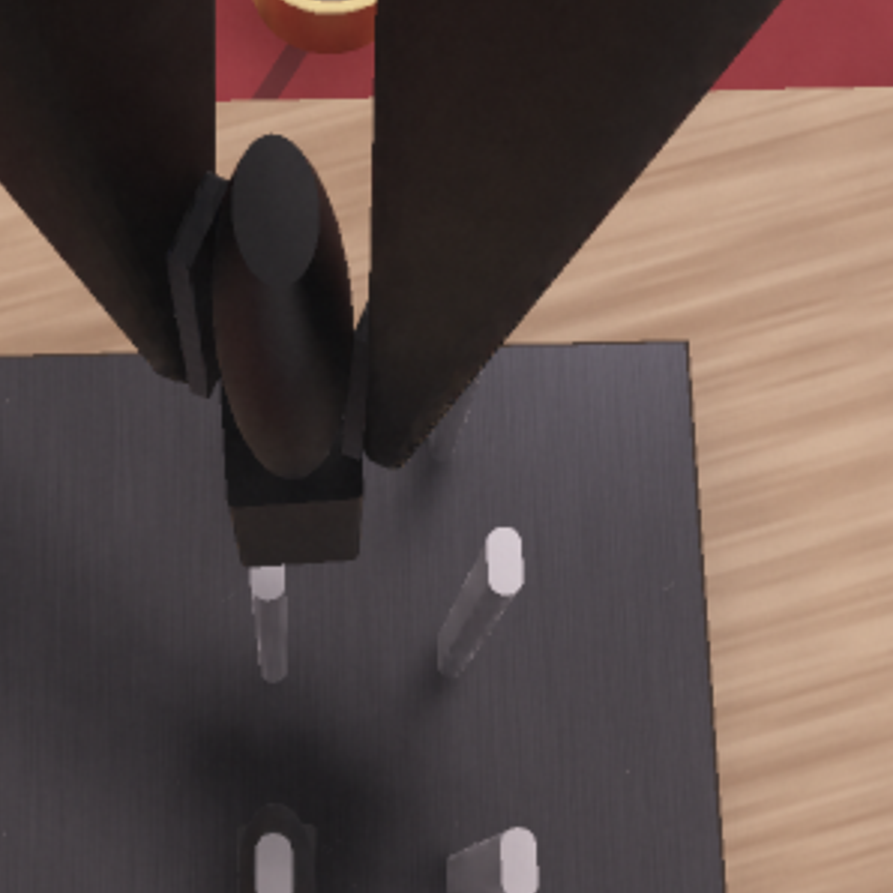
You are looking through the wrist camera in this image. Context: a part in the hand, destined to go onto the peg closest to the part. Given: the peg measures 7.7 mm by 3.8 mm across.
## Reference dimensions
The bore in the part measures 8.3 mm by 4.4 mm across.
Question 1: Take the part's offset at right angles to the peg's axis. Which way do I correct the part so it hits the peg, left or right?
left
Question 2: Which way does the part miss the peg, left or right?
right
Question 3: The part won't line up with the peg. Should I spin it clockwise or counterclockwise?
Spin it 2° clockwise.
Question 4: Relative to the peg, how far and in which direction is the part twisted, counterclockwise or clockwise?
It's twisted 2° counterclockwise.
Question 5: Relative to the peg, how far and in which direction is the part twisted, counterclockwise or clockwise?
It's twisted 2° counterclockwise.
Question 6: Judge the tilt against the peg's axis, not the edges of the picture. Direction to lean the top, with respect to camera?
Toward the camera.
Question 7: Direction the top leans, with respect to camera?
Away from the camera.
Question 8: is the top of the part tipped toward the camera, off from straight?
no
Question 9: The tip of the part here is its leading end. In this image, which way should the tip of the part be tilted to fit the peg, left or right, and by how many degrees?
Left, 2 degrees
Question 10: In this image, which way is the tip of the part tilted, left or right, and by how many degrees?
Right, 2 degrees
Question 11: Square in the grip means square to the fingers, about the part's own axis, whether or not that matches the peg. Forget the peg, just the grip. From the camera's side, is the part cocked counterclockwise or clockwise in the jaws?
counterclockwise
